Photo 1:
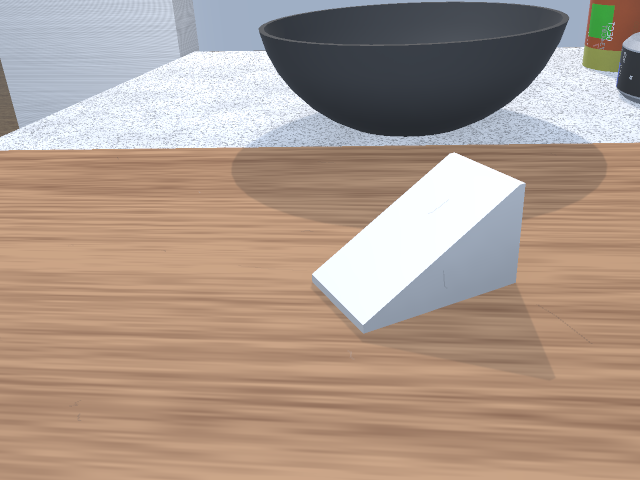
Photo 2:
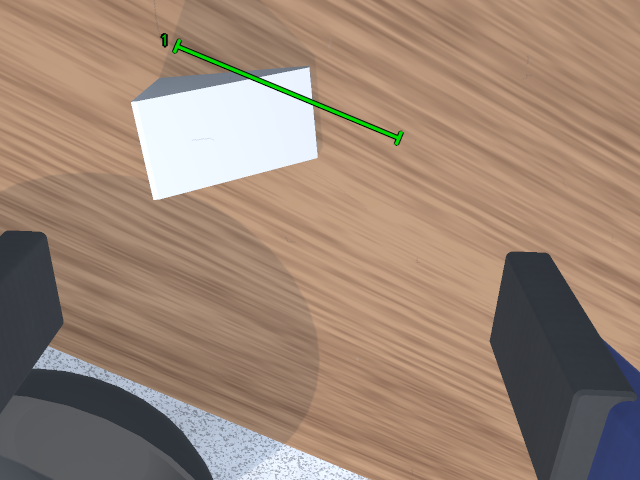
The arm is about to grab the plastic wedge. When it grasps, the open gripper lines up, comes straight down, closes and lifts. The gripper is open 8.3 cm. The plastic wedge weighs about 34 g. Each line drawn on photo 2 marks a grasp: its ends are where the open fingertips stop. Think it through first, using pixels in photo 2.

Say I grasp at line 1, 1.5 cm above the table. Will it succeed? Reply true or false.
Open fingertips: (176, 46) and (398, 138)
Way in: clear.
The fingers overlap it by 0.9 cm from their tips.
They only catch its edge, so the first finger pushes it aside.
Answer: false
